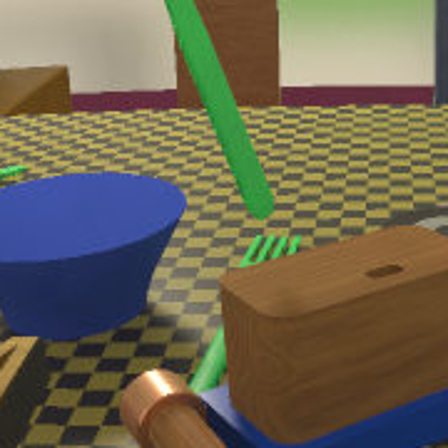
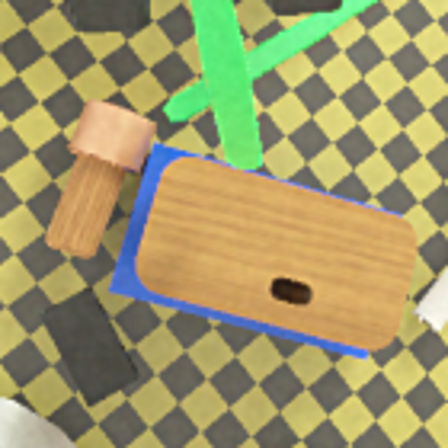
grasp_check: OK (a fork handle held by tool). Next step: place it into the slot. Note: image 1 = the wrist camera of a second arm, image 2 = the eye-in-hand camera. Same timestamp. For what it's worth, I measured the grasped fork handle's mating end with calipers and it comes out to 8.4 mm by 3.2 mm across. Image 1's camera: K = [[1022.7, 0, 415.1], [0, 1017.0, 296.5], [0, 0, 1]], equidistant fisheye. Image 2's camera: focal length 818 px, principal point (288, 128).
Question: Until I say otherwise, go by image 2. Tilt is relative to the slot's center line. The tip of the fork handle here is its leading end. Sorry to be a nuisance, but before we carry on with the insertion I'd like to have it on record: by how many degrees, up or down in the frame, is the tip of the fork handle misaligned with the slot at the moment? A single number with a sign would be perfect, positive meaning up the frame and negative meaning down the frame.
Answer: -15°

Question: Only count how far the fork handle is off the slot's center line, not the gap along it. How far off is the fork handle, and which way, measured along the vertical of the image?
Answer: 29.5 mm toward the top

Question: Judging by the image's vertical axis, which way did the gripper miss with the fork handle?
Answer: Up
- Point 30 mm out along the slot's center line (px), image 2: (316, 300)
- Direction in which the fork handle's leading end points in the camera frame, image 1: [0.32, 0.86, 0.40]

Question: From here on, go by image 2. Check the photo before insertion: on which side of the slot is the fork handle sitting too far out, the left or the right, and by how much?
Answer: The left, 13.0 mm

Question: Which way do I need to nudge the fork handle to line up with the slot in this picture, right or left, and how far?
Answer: Right, 13.0 mm

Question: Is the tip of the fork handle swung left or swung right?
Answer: It's swung right.
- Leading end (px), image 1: (265, 216)
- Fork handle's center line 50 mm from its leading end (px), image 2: (224, 65)
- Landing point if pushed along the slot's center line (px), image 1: (268, 260)
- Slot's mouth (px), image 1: (384, 271)
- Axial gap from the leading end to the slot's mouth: 12.7 mm
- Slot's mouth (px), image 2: (291, 291)
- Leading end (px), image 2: (245, 165)

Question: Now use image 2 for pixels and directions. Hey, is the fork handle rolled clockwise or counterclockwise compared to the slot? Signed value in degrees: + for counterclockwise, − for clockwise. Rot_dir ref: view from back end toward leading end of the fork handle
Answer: 6

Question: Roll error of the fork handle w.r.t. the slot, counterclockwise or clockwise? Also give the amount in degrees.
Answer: Counterclockwise, 6°
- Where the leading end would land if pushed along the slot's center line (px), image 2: (239, 170)
